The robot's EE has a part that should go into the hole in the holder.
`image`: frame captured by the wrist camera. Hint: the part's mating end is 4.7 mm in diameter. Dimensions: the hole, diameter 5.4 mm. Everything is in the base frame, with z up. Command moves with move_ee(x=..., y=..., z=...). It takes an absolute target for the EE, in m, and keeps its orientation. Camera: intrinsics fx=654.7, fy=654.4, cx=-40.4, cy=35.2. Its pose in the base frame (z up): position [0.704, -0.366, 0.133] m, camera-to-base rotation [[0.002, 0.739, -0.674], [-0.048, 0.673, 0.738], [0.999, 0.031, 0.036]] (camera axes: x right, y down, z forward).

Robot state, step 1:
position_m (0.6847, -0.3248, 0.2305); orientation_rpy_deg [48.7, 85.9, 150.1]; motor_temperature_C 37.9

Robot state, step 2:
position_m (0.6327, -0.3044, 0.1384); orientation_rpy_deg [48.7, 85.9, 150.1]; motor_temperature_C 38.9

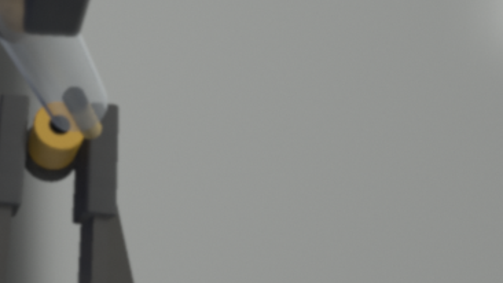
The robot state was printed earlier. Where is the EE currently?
(0.6327, -0.3044, 0.1384)
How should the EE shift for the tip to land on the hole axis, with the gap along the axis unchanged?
move_ee(x=0.6248, y=-0.3061, z=0.1343)
